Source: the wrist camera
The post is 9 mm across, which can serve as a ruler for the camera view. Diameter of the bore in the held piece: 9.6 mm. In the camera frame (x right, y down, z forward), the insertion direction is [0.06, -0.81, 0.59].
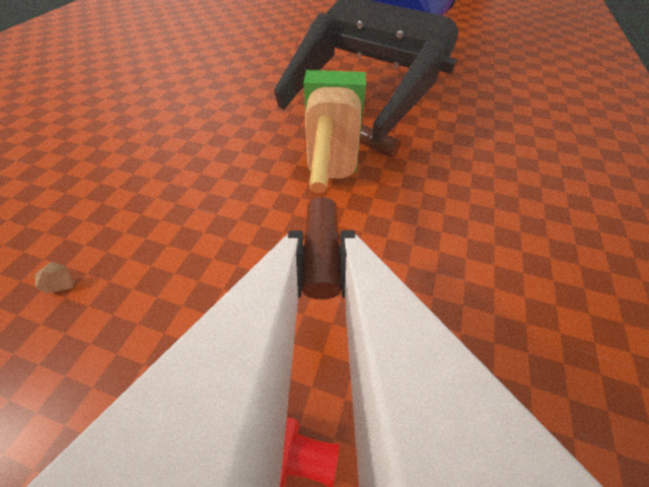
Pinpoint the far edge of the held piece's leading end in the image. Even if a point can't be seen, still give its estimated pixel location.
[320, 217]
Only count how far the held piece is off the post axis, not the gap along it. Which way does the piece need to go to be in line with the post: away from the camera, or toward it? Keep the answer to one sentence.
It needs to go away from the camera.
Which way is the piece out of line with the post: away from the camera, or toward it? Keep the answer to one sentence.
It is out of line toward the camera.
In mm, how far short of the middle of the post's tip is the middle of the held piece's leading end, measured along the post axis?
16.6 mm
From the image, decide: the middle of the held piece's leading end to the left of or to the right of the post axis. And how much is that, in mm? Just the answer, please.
2.8 mm right
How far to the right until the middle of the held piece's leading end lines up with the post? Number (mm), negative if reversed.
-2.8
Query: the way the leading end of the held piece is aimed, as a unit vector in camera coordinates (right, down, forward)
[0.00, -0.81, 0.59]
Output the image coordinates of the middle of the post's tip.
[318, 187]
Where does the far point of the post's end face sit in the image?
[317, 192]
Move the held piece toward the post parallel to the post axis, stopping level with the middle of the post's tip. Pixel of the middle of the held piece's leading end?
[324, 182]
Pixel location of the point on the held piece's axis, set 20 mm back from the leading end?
[321, 242]
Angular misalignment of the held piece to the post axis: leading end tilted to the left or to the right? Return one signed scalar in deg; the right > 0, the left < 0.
-4
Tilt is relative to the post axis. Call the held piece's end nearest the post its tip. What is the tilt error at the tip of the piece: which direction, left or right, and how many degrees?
Left, 4°
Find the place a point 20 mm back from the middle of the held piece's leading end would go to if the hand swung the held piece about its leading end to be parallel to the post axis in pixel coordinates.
[318, 242]
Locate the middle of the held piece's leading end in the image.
[322, 207]
